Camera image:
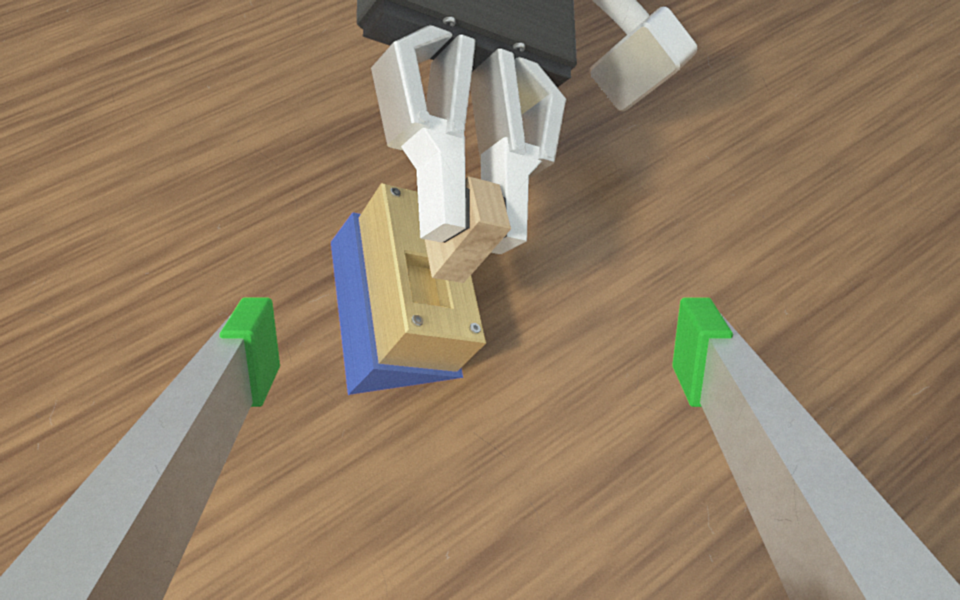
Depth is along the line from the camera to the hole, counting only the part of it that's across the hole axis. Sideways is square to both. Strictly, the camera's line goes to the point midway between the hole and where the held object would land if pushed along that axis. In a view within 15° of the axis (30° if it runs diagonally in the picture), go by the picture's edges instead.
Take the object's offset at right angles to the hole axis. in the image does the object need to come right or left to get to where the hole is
right
